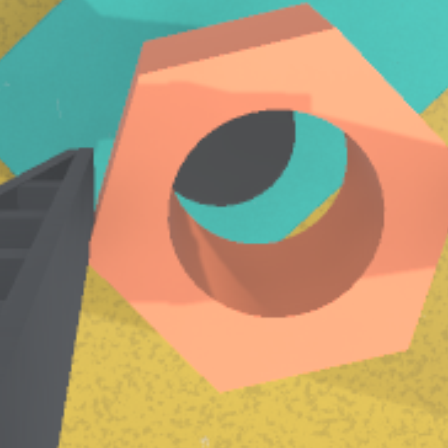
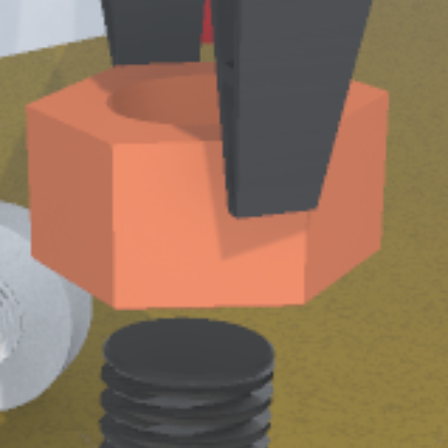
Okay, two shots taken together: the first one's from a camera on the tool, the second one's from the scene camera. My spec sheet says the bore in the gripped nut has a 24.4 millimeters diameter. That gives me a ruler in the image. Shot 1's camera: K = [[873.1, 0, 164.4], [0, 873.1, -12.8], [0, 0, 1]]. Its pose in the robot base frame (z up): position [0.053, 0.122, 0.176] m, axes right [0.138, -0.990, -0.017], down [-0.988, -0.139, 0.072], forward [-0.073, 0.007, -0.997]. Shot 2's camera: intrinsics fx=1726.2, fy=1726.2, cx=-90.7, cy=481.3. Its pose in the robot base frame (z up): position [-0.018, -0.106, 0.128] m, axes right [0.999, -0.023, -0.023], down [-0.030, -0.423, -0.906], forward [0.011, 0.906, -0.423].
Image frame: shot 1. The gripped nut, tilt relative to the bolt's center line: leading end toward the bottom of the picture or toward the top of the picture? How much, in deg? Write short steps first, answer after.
Leading end at [257, 158]
20 mm back along its center line: [275, 213]
If it were straight, that would be at [272, 205]
The difference has a component of 8.6 px toward the bottom of the picture
At about 8.68 px/mm, that's 8.6 / 8.68 = 1.0 mm
Its back end leans asin(1.0 / 20) = 3° that way, so its leading end points toward the top of the picture
Answer: 3° up
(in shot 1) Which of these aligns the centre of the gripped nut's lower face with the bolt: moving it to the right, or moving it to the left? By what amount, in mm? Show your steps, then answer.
Leading end at [257, 158], bolt at [220, 133]
Gap along the axis ≈ 13.9 mm
Pushed straight on, it lands at [249, 133]
Its miss has a component of 29.1 px to the right
Scale that way ≈ 6.61 px/mm
Offset = 29.1 / 6.61 = 4.4 mm
Answer: 4.4 mm left
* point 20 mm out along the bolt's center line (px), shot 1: [227, 170]
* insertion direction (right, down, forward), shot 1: [0.02, -0.07, 1.00]
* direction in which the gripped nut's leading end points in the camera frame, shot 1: [0.00, -0.12, 0.99]
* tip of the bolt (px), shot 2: [188, 344]
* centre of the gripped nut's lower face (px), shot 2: [203, 255]
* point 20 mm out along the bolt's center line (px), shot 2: [195, 200]
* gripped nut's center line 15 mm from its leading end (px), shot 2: [204, 141]
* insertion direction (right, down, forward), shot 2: [0.02, 0.91, 0.42]
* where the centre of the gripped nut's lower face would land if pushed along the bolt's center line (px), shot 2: [198, 356]
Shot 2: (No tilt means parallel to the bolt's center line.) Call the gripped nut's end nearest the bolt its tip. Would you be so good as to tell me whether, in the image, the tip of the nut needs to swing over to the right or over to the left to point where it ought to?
It needs to swing 2° over to the left.
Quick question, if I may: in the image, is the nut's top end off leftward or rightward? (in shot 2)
It is off 2° leftward.
